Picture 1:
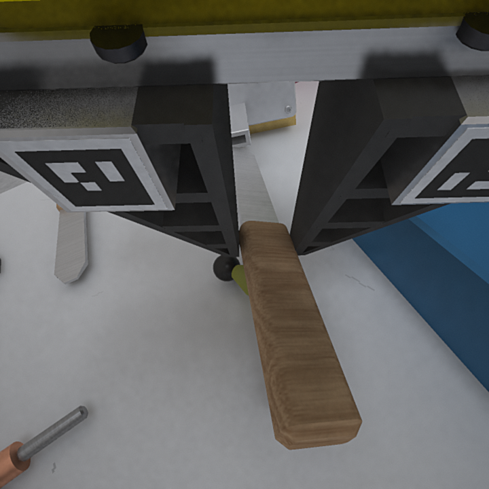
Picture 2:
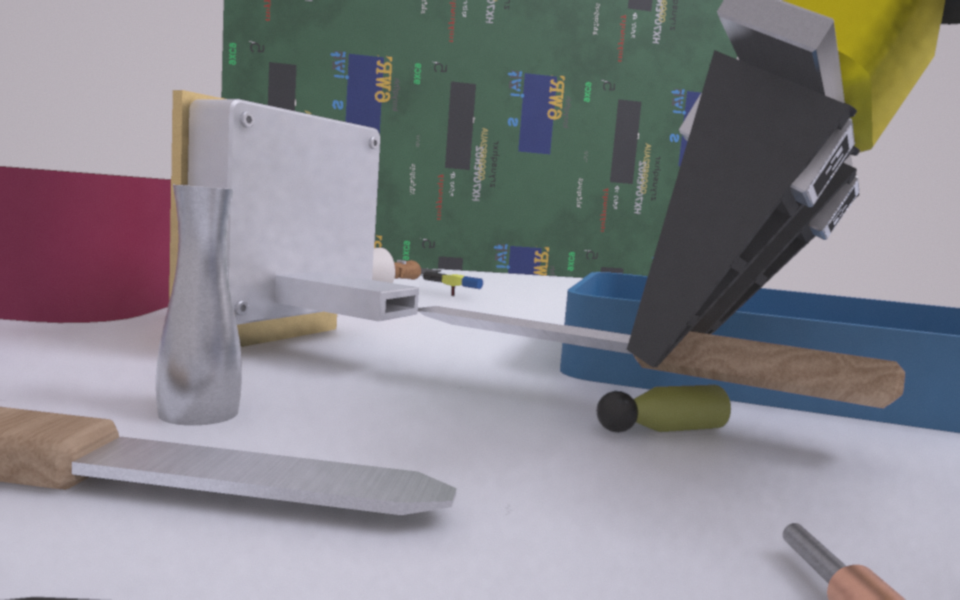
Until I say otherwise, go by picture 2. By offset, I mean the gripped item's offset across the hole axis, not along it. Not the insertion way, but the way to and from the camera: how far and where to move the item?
3.9 mm closer to the camera
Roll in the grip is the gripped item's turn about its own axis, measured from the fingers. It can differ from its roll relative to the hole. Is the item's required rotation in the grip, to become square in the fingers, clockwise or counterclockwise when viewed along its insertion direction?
Counterclockwise
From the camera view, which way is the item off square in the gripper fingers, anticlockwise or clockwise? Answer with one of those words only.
clockwise
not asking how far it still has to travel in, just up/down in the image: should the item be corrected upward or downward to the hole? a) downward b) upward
b
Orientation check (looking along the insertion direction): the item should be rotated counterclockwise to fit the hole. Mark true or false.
True
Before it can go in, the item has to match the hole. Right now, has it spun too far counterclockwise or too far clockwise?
clockwise
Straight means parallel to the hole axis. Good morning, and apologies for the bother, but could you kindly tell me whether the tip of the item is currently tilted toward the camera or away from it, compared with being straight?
Toward
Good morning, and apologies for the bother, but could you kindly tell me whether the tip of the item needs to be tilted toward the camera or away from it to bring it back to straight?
Away
